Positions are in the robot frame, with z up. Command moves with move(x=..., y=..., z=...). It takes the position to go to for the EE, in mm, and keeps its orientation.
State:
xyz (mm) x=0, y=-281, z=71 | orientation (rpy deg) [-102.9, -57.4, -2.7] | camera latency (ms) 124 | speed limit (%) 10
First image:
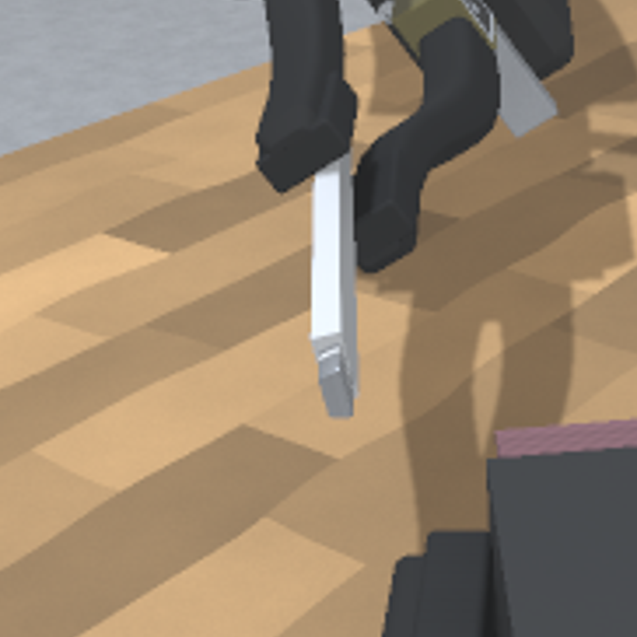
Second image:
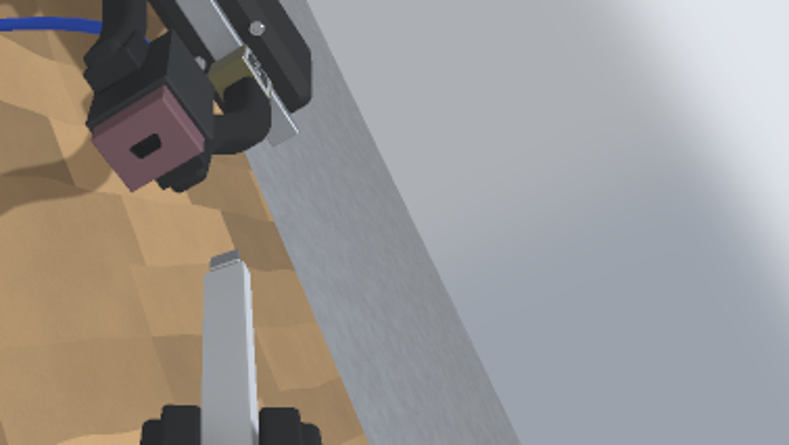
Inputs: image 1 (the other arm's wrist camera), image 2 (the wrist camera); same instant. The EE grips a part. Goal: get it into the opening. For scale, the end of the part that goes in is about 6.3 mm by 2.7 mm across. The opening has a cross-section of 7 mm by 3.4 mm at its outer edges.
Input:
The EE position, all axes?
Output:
x=0, y=-281, z=71
